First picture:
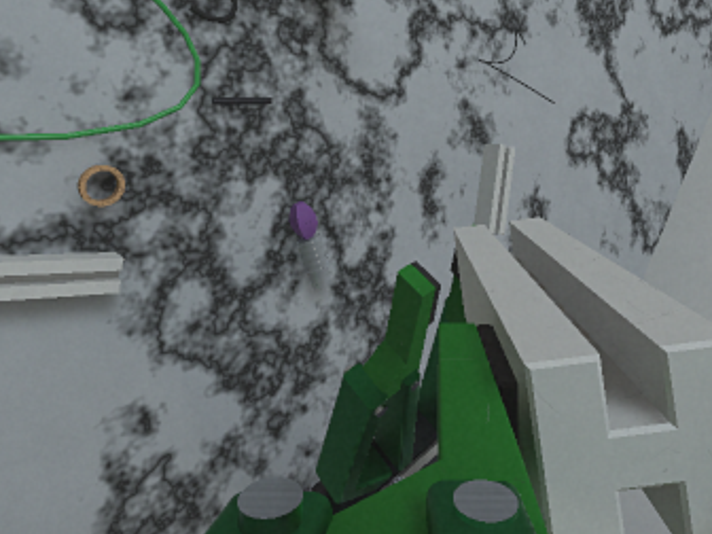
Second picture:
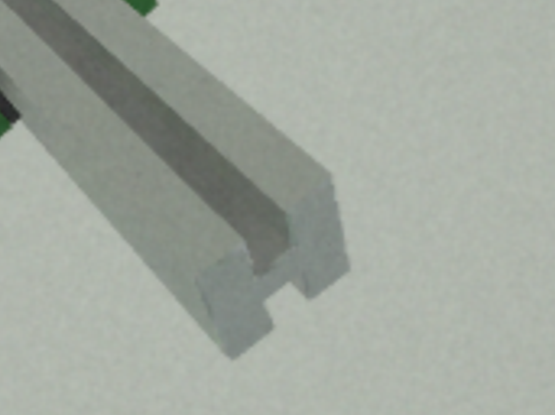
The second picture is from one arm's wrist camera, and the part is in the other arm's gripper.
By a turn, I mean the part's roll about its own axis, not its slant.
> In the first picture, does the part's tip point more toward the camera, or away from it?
away
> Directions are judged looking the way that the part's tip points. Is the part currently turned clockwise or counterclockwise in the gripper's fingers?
counterclockwise
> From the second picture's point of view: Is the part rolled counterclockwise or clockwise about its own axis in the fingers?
clockwise
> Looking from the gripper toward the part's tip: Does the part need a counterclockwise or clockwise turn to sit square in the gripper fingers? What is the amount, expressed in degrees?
clockwise, 8 degrees
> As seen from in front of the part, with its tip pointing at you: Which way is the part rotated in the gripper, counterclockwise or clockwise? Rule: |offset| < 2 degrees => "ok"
clockwise
